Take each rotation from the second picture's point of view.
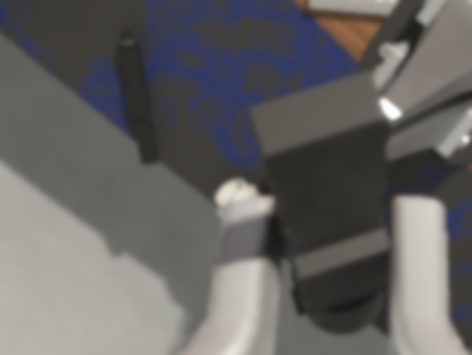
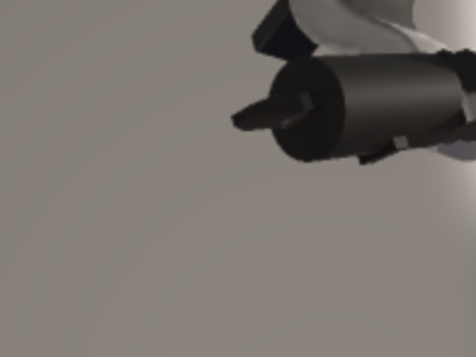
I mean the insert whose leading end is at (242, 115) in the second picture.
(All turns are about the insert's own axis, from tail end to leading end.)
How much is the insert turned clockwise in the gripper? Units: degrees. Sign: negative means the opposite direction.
+20
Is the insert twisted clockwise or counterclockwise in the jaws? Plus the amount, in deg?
20° clockwise
